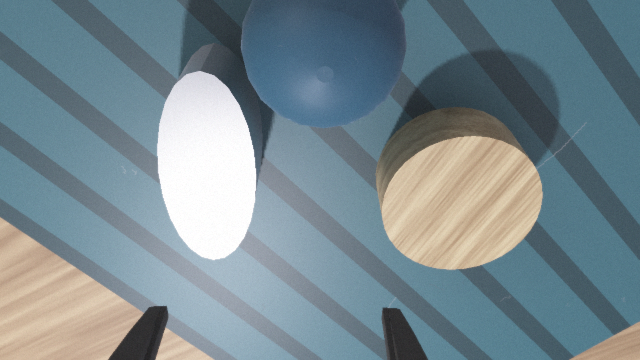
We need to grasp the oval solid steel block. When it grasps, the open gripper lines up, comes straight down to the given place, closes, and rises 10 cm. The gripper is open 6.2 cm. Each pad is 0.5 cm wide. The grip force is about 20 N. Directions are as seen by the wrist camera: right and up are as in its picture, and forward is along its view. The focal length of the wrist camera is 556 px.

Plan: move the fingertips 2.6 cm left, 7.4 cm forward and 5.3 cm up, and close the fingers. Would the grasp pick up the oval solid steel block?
Yes

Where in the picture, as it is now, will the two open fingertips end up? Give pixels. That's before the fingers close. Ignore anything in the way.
(153, 144) and (300, 146)

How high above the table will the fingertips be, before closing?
1.1 cm

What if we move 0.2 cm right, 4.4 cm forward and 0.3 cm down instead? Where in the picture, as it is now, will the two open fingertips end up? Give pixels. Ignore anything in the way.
(205, 291) and (373, 292)

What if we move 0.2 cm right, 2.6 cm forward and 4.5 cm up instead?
(194, 157) and (379, 159)
